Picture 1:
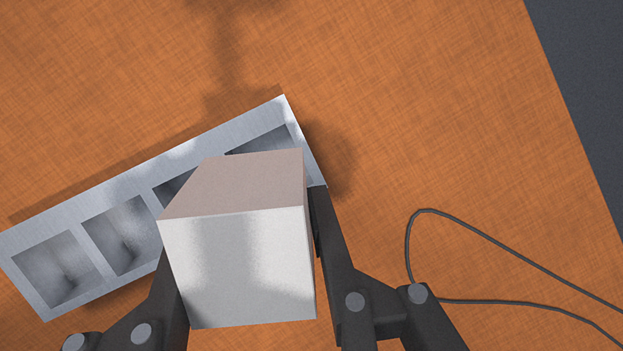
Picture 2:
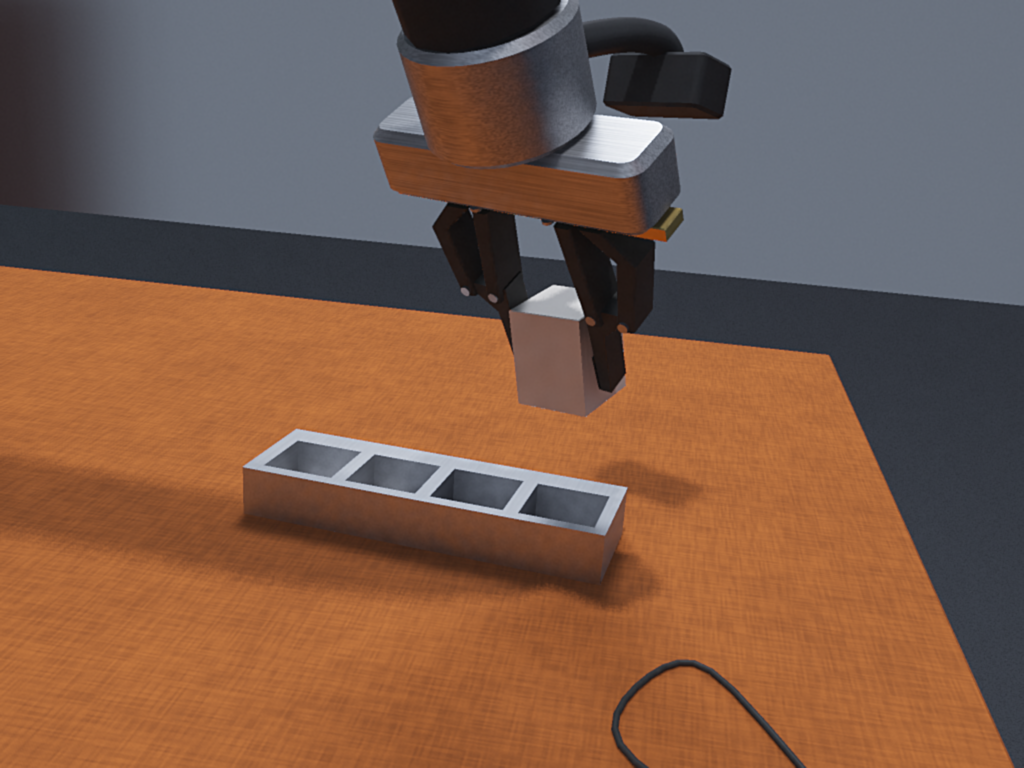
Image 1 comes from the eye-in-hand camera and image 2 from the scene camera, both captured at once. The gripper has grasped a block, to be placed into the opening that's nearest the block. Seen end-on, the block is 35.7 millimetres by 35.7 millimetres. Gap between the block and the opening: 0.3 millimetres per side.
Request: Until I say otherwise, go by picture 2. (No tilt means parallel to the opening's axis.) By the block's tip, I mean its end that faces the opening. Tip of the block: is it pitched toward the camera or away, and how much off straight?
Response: Away, 6°
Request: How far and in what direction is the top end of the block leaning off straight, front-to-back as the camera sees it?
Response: 6° toward the camera
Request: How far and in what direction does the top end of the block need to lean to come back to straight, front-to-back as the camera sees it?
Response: 6° away from the camera
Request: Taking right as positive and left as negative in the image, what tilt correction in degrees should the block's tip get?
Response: -9°
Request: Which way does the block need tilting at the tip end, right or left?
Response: Left
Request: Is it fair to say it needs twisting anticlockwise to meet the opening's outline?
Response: Yes
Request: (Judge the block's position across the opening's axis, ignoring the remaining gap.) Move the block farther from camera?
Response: No
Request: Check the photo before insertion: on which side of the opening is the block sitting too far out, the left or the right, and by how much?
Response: The left, 1 mm
